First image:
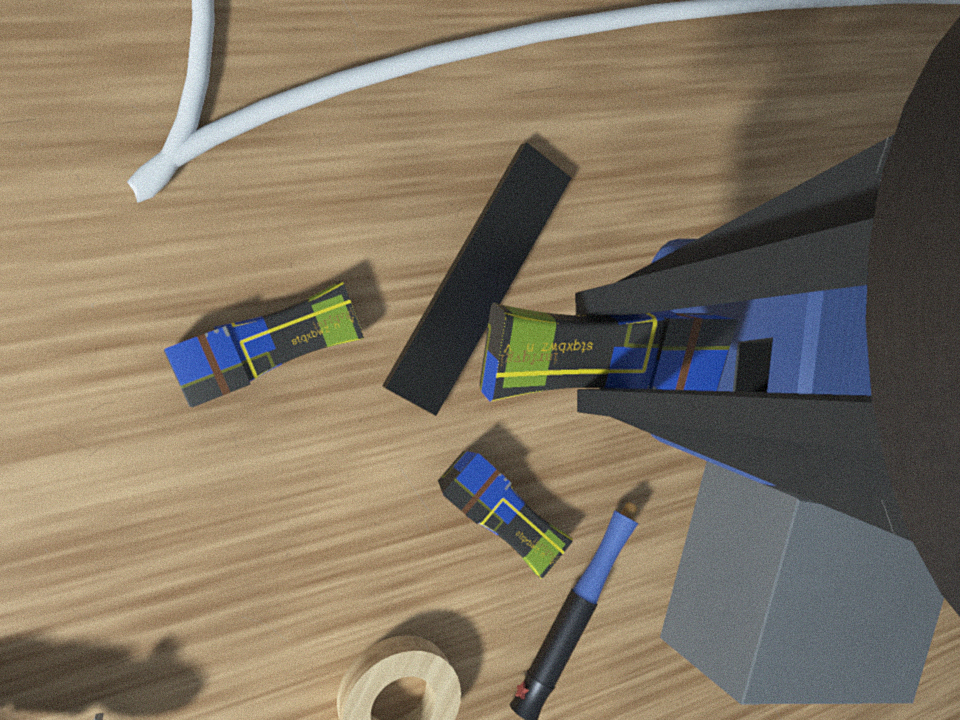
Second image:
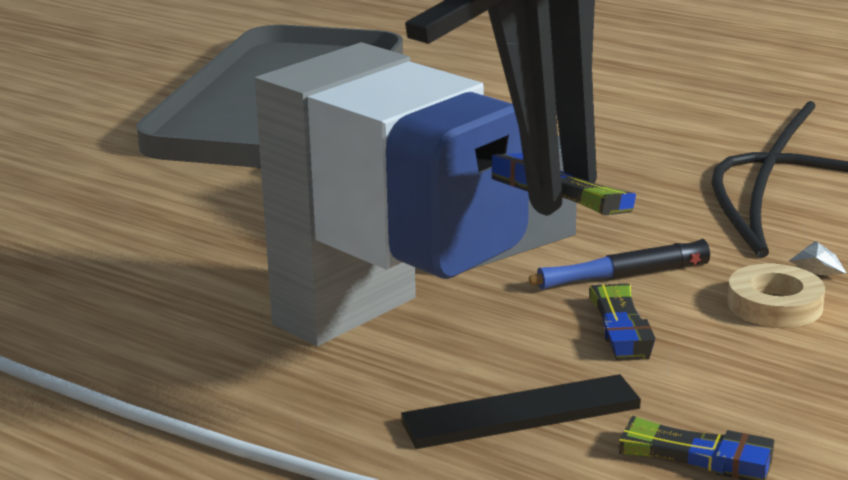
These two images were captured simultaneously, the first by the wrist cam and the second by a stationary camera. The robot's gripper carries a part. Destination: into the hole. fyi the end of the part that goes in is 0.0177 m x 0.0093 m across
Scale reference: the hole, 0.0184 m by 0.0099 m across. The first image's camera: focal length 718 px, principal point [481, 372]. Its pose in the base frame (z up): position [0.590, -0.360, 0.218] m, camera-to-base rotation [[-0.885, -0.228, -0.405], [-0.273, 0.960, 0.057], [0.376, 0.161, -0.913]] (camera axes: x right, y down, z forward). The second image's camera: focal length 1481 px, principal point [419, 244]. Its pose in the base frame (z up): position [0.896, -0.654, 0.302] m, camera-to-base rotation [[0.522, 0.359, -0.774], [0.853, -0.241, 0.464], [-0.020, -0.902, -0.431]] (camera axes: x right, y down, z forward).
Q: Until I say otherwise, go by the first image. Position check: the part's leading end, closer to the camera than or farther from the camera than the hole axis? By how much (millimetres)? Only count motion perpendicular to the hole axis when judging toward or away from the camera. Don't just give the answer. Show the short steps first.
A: The first image: tip at [713, 350], hole at [750, 377]
The second image: tip at [504, 165], hole at [492, 154]
Let g be the gap along the axis, d the offset away from the first image's camera, and s the offset downward in the first image
s ≈ -6.0 mm
In the first image it looks 7.4 mm out along the axis: 0.73 g + 0.68 d + 0.02 s = 7.4
In the second image it looks 2.3 mm across the axis (down is positive): 0.79 d - 0.61 s = 2.3
Solving: g = 11.9 mm, d = -1.7 mm
Answer: Closer, 1.7 mm
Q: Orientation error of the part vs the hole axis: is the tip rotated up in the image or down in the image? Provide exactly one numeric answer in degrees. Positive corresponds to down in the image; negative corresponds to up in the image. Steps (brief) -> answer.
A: Tip at [713, 350]
50 mm back along its center line: [501, 352]
If it were straight, that would be at [501, 352]
The difference has a component of 0.0 px down in the image
At about 5.27 px/mm, that's 0.0 / 5.27 = 0.0 mm
Its rear end leans asin(0.0 / 50) = 0° that way
Answer: 0
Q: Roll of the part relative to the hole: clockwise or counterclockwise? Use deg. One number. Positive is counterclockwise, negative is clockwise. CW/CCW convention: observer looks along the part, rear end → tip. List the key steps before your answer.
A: Across its tip, its midline runs from [703, 385] to [723, 314]
Matched to the hole, that would run from [710, 388] to [717, 312]
So it's rolled about 15° clockwise
Answer: -15
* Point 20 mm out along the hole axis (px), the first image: [677, 379]
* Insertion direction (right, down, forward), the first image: [0.93, -0.02, 0.38]
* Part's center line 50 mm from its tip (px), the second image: [614, 202]
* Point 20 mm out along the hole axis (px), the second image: [533, 168]
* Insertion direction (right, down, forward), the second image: [-0.72, -0.29, 0.63]
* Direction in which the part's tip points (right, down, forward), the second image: [-0.72, -0.29, 0.63]
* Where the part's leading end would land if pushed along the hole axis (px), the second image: [480, 157]
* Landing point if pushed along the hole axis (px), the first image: [756, 350]
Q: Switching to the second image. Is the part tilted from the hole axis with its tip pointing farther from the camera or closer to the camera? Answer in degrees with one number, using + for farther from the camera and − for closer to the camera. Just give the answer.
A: 0
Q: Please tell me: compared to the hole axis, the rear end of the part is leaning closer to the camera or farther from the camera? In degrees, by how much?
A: 0 deg
